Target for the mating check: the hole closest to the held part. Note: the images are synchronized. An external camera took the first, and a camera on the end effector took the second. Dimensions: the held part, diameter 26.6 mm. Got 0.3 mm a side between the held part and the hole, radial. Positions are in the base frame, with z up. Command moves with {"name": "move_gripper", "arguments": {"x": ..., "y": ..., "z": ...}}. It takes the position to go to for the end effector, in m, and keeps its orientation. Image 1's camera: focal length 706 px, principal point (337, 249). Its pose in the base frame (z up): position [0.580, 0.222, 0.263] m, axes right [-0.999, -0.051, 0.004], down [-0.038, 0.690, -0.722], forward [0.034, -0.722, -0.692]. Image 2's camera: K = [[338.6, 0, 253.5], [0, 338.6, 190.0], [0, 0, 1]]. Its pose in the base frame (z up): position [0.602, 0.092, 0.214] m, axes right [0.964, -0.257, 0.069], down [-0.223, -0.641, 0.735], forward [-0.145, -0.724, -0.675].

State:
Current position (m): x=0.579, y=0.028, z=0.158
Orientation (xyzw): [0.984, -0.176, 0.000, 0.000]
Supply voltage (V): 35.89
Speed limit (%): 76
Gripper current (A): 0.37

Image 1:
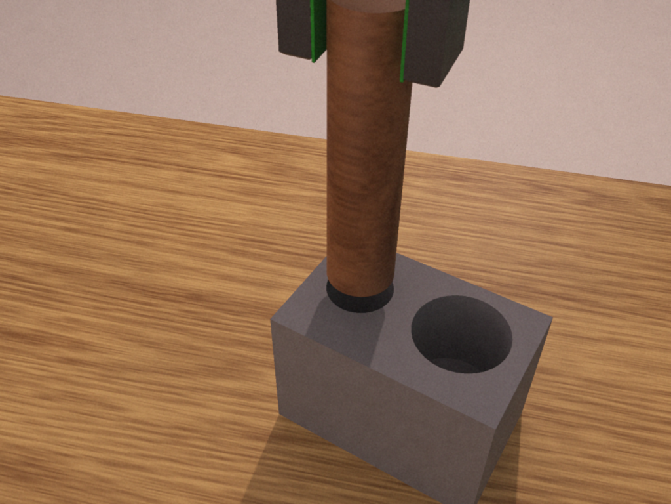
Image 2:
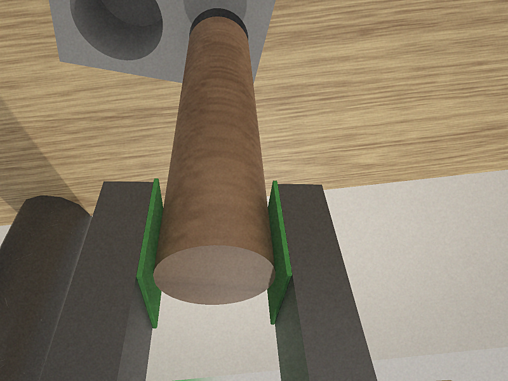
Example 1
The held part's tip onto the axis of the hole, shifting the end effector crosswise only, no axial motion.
{"name": "move_gripper", "arguments": {"x": 0.579, "y": 0.028, "z": 0.158}}
